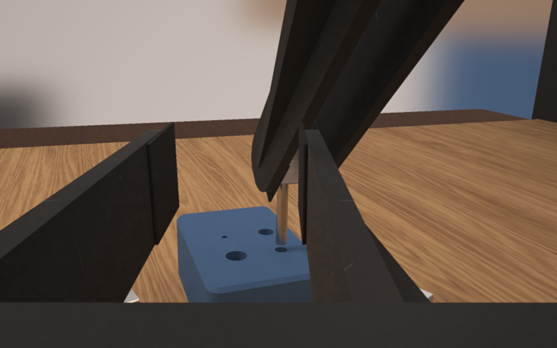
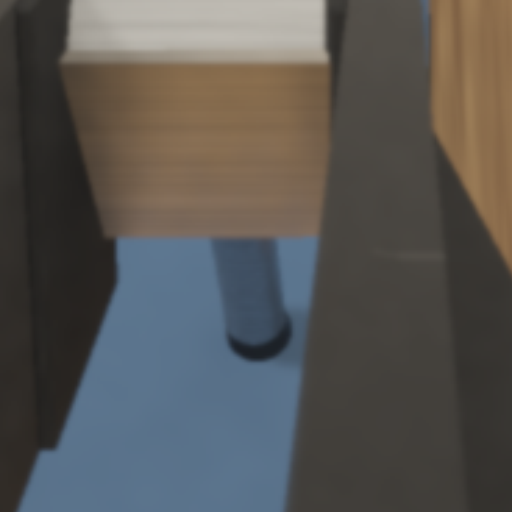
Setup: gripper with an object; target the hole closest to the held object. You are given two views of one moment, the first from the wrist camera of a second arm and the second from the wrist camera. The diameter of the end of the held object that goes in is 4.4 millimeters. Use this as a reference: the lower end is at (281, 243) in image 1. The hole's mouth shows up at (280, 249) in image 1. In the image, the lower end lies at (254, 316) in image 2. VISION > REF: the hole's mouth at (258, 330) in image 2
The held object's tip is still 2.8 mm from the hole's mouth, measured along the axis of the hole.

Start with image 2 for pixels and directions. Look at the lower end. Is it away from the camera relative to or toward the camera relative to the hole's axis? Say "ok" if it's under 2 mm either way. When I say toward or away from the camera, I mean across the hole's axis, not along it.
ok

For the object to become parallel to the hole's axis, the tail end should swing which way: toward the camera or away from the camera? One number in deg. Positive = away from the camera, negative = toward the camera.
-4

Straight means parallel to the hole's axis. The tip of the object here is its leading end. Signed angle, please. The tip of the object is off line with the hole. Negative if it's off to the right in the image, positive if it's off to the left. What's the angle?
3°

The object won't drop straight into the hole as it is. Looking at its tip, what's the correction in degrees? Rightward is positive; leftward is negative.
+3°
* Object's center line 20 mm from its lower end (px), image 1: (282, 194)
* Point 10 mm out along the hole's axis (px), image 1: (281, 226)
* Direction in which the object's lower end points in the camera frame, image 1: [-0.03, 0.98, 0.20]
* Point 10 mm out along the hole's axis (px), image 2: (245, 279)
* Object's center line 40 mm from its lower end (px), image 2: (210, 7)
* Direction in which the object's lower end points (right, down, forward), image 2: [0.00, 0.50, 0.87]
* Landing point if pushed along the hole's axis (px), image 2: (258, 330)
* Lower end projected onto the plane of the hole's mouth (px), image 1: (280, 249)
